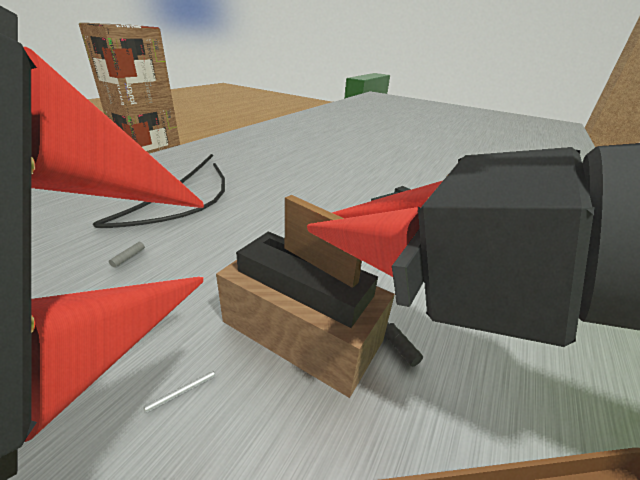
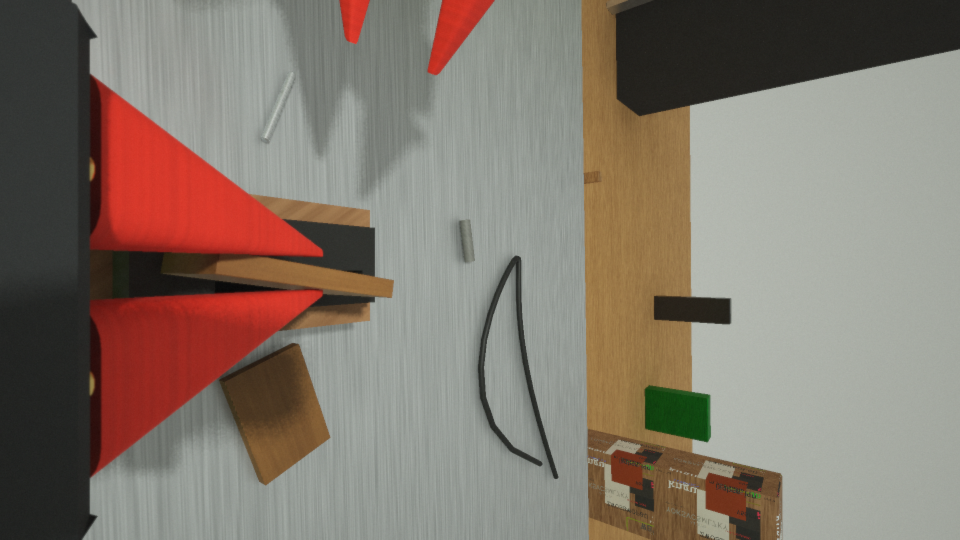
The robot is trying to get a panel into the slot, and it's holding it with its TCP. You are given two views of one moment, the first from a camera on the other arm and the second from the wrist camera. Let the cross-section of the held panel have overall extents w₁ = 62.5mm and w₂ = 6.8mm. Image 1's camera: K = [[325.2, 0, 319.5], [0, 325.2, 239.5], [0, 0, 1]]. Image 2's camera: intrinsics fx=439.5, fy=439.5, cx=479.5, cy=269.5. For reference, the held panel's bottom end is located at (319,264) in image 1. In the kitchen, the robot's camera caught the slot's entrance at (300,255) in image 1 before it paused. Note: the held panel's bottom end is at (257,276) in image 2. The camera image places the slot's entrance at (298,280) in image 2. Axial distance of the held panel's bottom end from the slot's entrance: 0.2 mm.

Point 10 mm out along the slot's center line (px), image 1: (301,243)
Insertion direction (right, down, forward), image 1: [-0.06, 0.84, 0.55]
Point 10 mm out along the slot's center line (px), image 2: (312,280)
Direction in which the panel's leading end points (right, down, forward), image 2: [-0.80, 0.00, 0.61]
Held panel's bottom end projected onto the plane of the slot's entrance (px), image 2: (257,276)
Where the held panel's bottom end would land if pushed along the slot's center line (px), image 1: (319,264)
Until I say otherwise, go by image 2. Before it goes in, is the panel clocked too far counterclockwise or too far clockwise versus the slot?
clockwise
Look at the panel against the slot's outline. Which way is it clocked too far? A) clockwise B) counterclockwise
A
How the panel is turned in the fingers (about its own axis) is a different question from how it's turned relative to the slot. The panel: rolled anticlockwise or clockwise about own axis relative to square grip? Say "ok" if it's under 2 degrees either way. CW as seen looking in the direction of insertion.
Clockwise
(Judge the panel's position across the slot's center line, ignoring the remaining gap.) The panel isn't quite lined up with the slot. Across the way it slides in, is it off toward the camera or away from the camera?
toward
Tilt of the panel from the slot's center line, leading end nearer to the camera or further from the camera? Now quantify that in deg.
0 degrees
